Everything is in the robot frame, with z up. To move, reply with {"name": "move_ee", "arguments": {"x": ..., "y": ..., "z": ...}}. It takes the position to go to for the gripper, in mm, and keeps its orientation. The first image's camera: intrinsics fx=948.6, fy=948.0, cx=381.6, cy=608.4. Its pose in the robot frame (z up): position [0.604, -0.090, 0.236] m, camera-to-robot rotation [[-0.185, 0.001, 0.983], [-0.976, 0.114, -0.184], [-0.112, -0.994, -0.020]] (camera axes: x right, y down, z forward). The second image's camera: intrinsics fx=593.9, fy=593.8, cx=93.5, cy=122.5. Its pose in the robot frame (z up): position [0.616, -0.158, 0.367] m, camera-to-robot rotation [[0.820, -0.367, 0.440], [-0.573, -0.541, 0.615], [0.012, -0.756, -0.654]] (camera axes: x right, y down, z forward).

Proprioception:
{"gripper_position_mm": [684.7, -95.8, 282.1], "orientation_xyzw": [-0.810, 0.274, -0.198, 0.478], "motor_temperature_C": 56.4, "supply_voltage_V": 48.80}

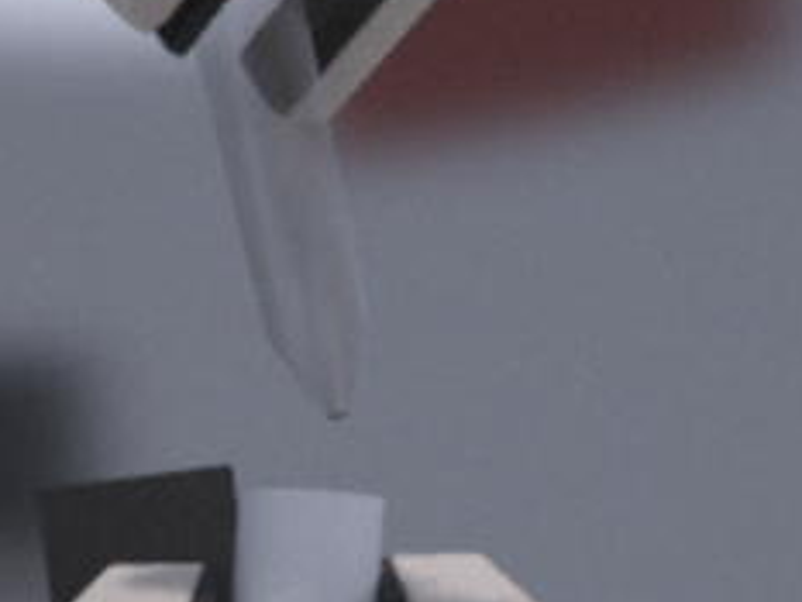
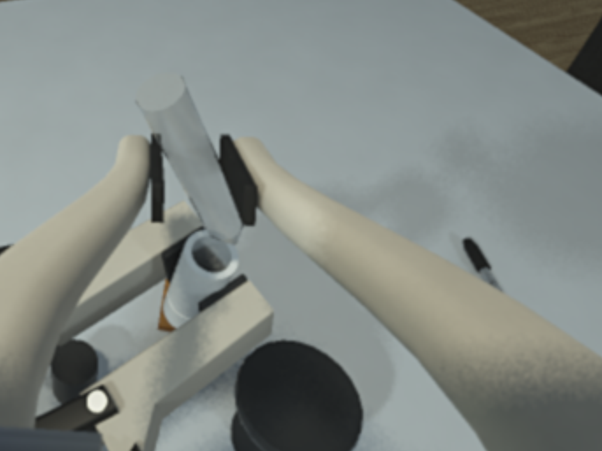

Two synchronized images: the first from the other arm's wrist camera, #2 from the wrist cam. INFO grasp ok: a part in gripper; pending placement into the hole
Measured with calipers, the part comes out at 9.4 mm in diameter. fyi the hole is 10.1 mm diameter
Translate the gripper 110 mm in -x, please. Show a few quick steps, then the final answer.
Now at [684.7, -95.8, 282.1]
Move by [-110.0, 0.0, 0.0]
x: 684.7 - 110.0 = 574.7
y: -95.8 + 0.0 = -95.8
z: 282.1 + 0.0 = 282.1
Final answer: {"name": "move_ee", "arguments": {"x": 574.7, "y": -95.8, "z": 282.1}}
